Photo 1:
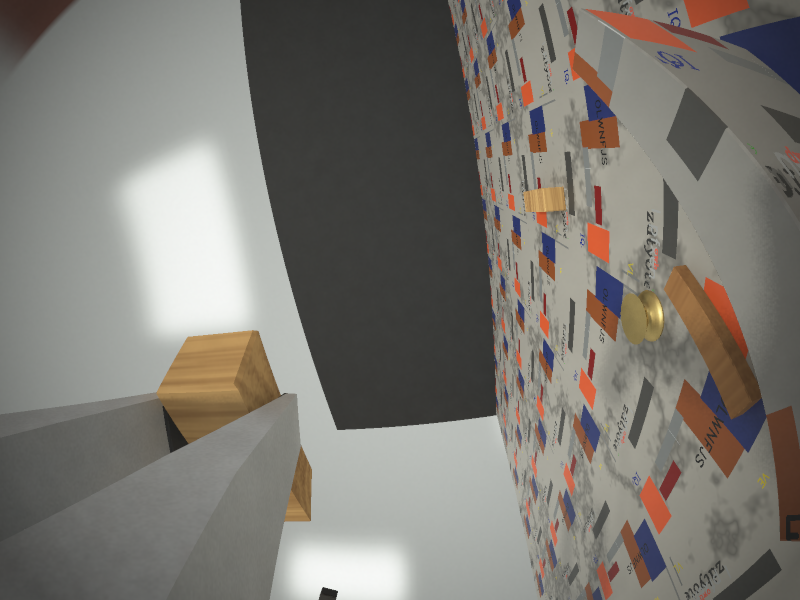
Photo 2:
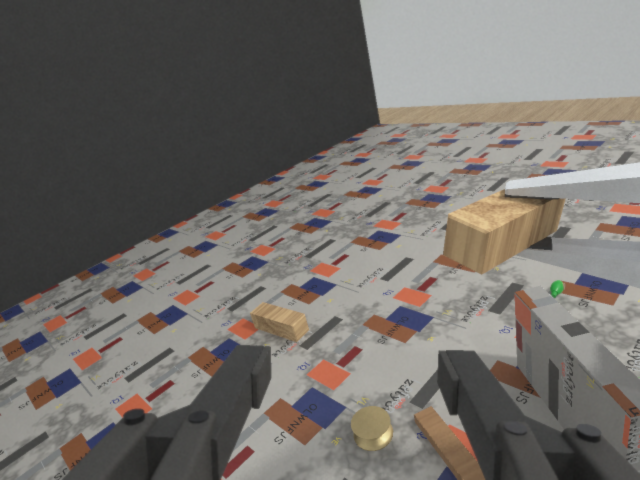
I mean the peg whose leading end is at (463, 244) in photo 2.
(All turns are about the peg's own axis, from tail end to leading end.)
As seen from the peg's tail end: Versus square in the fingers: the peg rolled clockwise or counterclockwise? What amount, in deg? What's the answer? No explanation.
8° counterclockwise
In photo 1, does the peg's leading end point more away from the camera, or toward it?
Away
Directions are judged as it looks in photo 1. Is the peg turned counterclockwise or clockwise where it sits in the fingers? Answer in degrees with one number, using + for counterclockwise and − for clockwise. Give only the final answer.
8
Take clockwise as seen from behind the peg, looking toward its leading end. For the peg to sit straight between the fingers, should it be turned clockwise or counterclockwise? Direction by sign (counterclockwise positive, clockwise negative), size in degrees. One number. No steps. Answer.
-8
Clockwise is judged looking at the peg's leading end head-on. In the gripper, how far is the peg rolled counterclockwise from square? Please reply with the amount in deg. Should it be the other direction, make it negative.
-8
